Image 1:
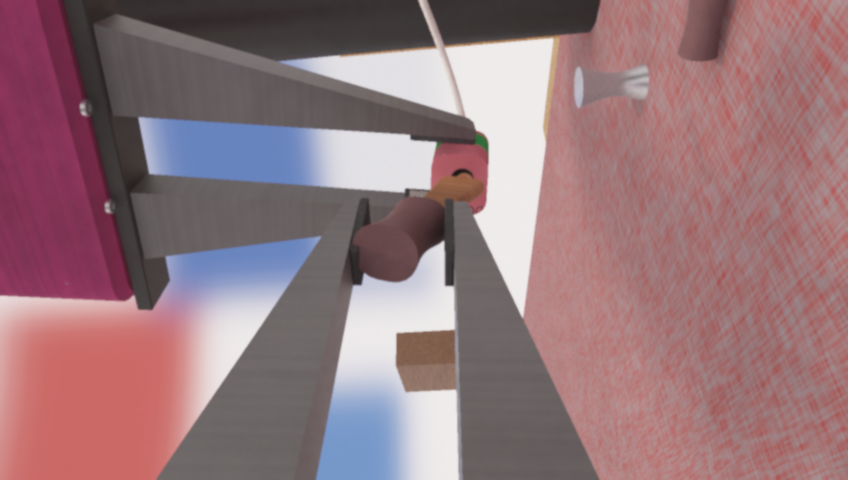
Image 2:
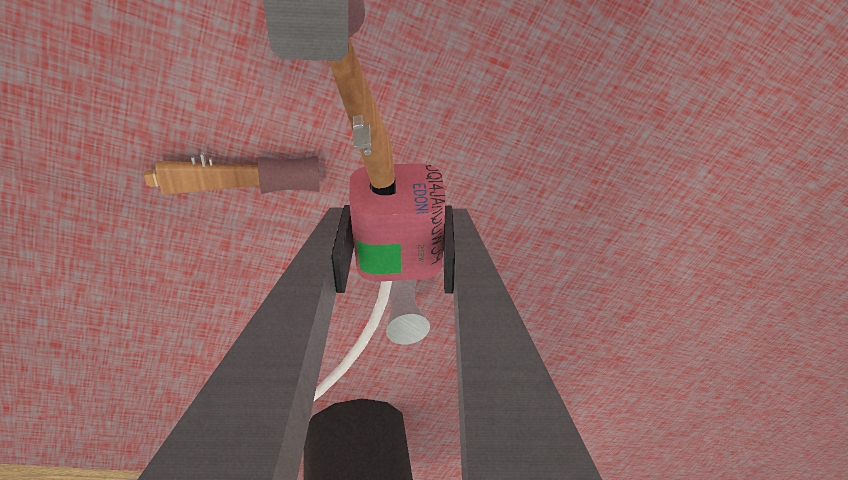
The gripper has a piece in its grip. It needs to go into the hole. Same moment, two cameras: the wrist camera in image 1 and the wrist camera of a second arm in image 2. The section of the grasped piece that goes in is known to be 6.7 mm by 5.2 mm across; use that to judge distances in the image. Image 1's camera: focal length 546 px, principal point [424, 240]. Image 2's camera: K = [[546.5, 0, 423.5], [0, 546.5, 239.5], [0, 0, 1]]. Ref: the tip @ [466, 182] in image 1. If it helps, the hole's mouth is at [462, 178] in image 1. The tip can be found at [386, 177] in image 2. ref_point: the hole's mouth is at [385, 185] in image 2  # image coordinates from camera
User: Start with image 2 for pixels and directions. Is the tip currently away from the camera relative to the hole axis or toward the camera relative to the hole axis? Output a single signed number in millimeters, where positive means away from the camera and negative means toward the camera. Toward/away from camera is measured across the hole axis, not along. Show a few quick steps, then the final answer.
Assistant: Image 2: tip at [386, 177], hole at [385, 185]
Image 1: tip at [466, 182], hole at [462, 178]
Let g be the gap along the axis, d the offset away from image 2's camera, and s the offset to the right in image 2
s ≈ 0.4 mm
In image 2 it looks 2.0 mm out along the axis: 0.79 g + 0.61 d = 2.0
In image 1 it looks 1.3 mm across the axis (right is positive): 1.0 d + 0.06 s = 1.3
Solving: g = 1.5 mm, d = 1.3 mm
So: 1.3

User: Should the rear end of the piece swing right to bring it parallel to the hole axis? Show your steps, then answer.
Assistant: Tip at [386, 177]
30 mm back along its center line: [350, 80]
If it were straight, that would be at [381, 56]
The difference has a component of 31.0 px left
At about 5.13 px/mm, that's 31.0 / 5.13 = 6.0 mm
Its rear end leans asin(6.0 / 30) = 12° that way, so its tip points right
So: yes

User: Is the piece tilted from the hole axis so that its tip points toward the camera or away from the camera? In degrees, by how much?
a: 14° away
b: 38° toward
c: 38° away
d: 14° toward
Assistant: a

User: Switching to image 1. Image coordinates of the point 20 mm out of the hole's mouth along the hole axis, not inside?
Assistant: [459, 208]

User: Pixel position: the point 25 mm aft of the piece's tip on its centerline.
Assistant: [443, 202]

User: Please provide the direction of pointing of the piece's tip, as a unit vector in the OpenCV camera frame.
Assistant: [0.33, -0.33, 0.89]

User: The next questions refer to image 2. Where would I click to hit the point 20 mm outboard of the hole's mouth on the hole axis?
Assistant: [382, 110]

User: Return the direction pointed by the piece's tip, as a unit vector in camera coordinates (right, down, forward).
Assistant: [0.17, 0.52, 0.84]

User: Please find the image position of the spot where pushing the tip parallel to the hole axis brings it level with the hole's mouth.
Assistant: [387, 182]

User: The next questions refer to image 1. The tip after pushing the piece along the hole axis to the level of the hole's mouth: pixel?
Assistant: [466, 179]

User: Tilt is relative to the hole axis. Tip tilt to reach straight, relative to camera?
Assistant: 11° toward the camera.

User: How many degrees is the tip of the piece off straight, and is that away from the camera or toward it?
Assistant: 11°, away from the camera
